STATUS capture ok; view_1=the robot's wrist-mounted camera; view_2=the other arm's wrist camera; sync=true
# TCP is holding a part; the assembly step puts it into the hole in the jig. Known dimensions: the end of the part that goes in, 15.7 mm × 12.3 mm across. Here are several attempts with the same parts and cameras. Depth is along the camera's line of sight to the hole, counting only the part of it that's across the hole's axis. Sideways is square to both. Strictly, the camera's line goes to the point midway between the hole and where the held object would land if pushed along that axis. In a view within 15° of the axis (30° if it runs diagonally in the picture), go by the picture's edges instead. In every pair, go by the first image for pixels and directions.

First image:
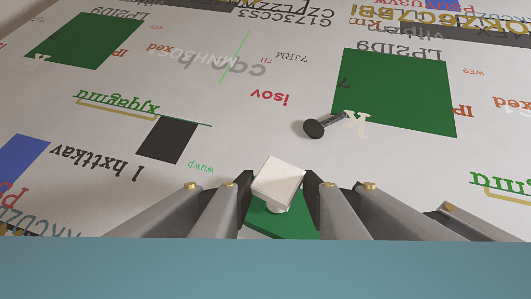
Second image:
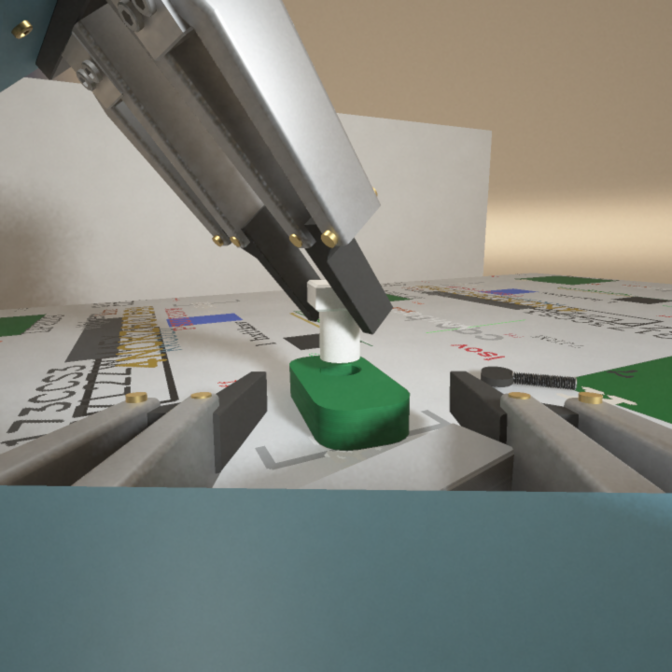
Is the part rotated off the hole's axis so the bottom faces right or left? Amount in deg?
0°
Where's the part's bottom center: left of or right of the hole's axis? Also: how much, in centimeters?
0.2 cm right
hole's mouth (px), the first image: [274, 201]
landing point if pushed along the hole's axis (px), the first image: [278, 204]

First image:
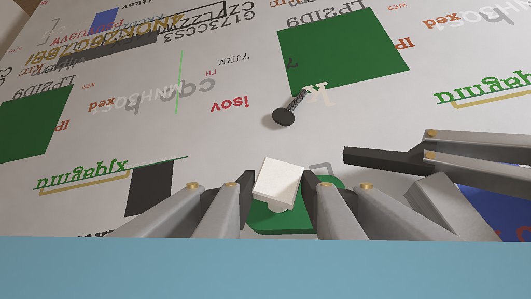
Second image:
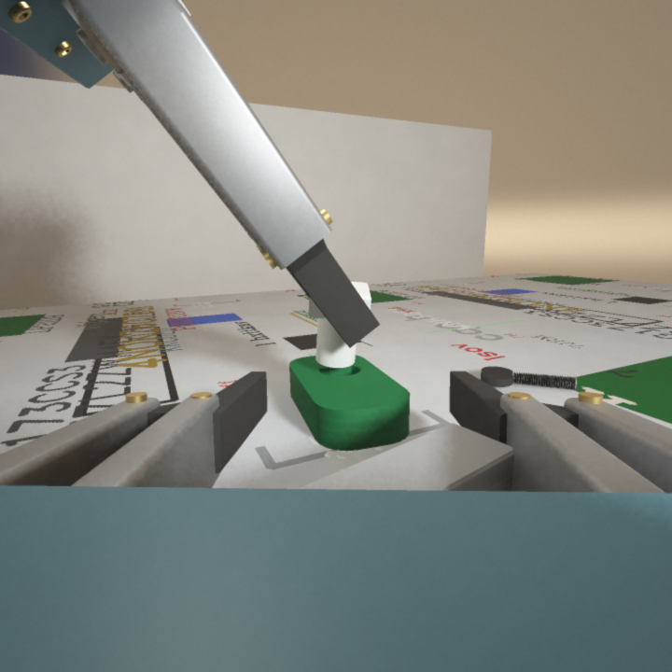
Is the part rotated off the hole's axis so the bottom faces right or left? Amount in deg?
9° left
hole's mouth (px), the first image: [279, 199]
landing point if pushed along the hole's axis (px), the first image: [279, 202]

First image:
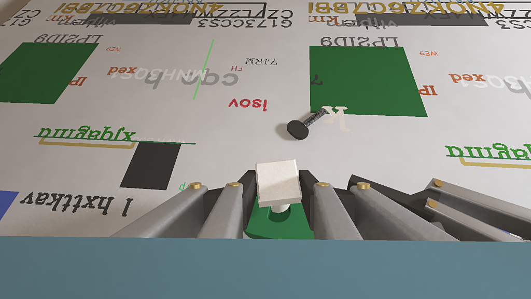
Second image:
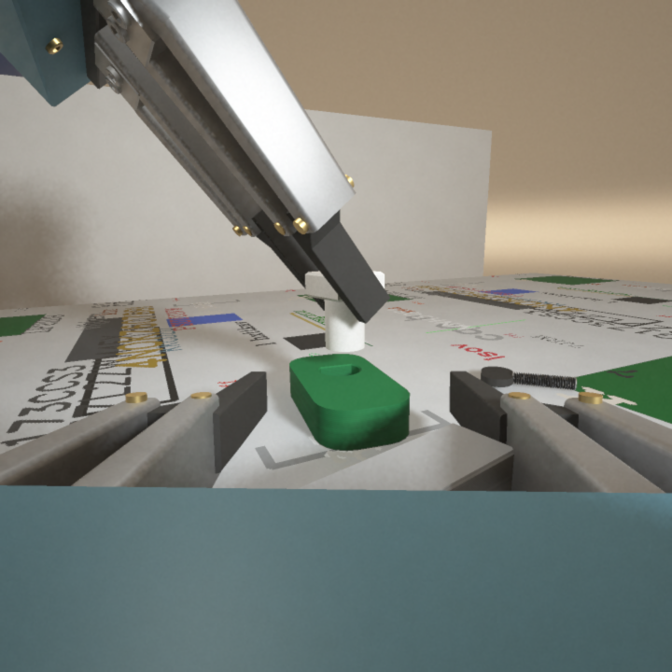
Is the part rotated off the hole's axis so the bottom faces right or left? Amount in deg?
0°
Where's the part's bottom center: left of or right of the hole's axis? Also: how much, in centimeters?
0.0 cm
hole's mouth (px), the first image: [277, 209]
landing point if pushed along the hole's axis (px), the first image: [277, 205]

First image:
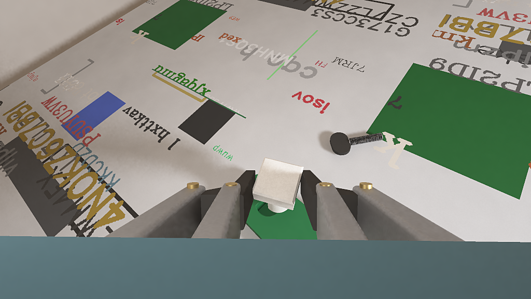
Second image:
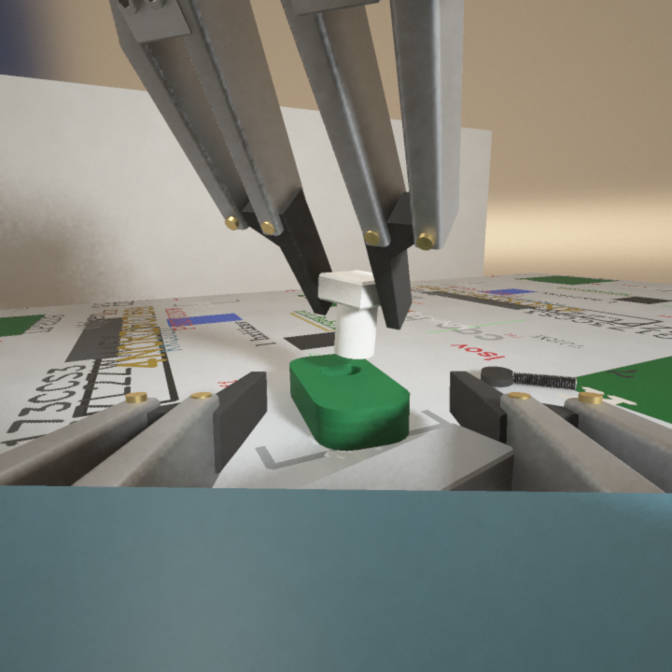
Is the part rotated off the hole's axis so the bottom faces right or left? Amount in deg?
5° left
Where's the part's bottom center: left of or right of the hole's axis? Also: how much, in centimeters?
0.6 cm right
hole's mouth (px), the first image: [268, 203]
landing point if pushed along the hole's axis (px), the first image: [279, 205]

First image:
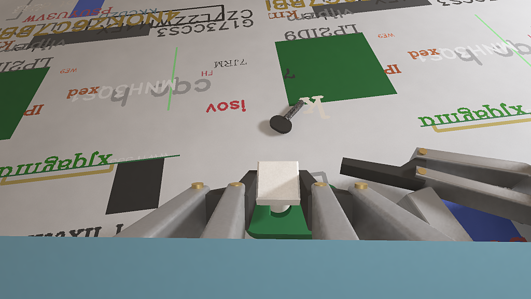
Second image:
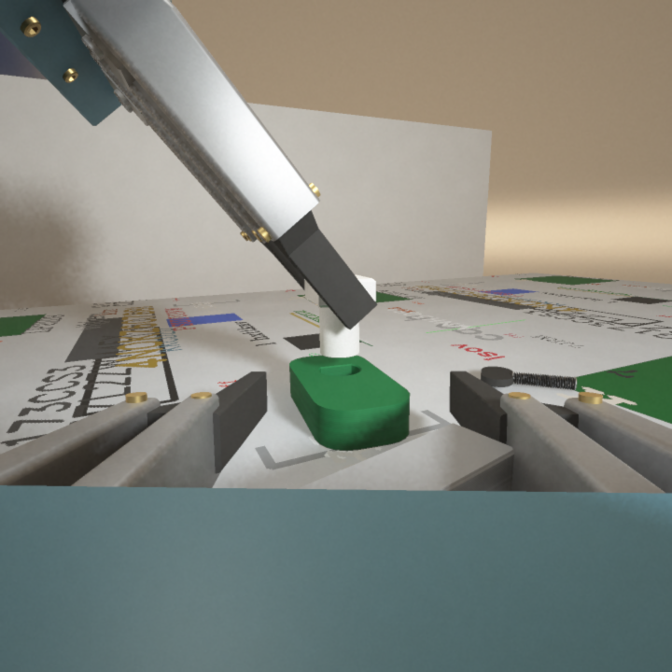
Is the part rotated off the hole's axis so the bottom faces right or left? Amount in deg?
0°
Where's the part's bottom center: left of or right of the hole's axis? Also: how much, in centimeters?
0.0 cm
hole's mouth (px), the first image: [278, 204]
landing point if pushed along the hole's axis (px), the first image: [278, 204]
